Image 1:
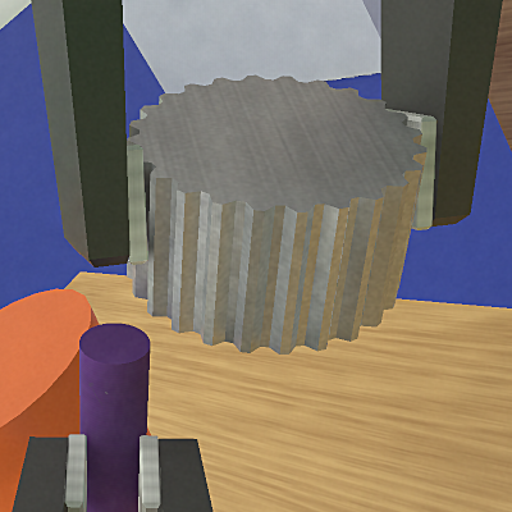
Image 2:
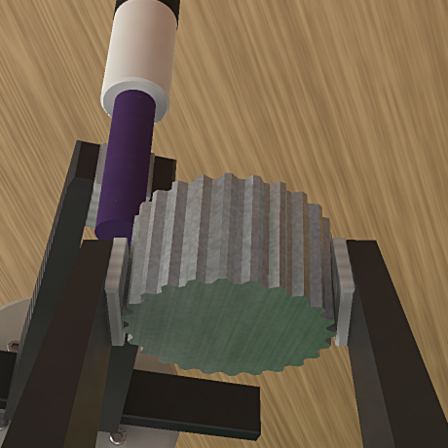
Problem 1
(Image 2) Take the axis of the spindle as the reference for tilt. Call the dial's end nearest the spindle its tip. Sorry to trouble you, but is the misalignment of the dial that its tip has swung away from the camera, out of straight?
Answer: No
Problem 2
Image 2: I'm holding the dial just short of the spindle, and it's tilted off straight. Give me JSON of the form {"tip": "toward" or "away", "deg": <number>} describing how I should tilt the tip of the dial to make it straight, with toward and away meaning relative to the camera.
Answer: {"tip": "away", "deg": 3}
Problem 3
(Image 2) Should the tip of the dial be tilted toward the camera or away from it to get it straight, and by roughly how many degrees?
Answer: Away from the camera, 3°
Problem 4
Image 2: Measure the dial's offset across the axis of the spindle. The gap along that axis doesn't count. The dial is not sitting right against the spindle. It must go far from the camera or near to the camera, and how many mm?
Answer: Far from the camera, by 8 mm.
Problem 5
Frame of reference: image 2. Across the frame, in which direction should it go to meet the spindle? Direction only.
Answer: left
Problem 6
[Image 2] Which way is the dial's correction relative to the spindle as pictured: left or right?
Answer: Left
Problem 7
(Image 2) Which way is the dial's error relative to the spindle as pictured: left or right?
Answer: Right
